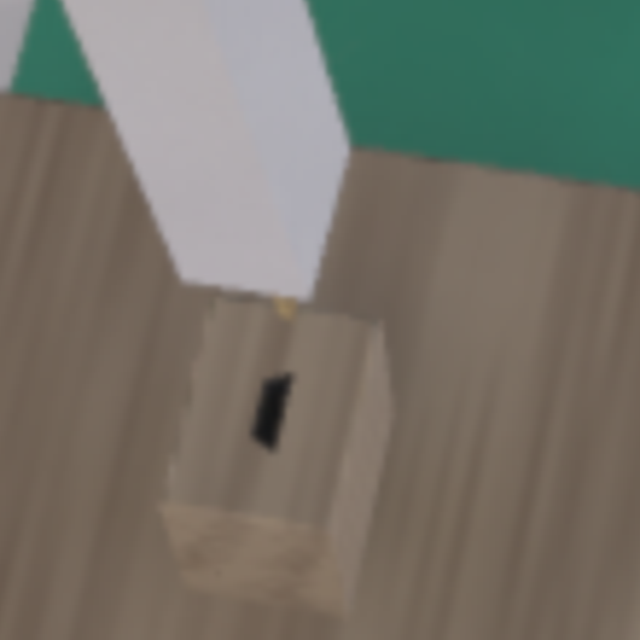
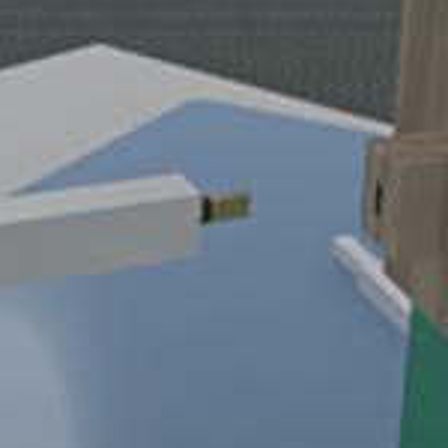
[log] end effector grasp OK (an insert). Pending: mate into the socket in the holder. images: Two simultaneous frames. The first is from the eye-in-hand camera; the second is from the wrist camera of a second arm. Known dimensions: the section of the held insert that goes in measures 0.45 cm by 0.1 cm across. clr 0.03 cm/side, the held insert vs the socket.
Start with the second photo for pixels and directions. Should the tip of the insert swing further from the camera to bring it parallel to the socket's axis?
no
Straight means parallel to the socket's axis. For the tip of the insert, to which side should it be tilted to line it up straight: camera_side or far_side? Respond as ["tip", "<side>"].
["tip", "camera_side"]
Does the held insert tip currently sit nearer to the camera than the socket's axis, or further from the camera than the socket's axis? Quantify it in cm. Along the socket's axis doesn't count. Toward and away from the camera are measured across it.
0.3 cm further
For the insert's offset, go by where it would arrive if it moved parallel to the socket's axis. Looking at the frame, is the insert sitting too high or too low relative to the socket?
Too high
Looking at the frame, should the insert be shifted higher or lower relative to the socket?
Lower
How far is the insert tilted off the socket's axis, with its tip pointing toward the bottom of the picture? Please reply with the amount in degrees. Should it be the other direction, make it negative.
-1.8
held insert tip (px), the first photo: (293, 288)
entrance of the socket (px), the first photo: (270, 410)
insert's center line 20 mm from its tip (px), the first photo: (234, 126)
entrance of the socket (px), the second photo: (378, 199)
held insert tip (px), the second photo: (248, 204)
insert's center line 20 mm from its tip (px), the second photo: (121, 224)
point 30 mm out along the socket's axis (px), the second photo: (190, 222)
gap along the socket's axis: 2.0 cm
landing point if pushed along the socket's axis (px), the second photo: (368, 190)
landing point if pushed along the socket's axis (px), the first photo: (319, 421)
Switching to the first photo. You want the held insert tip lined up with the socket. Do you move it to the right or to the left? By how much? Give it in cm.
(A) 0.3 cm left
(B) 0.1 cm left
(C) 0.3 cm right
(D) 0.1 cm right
A
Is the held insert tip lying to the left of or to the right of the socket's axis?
right
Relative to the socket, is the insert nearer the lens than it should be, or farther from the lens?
Nearer
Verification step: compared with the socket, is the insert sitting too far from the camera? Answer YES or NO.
NO
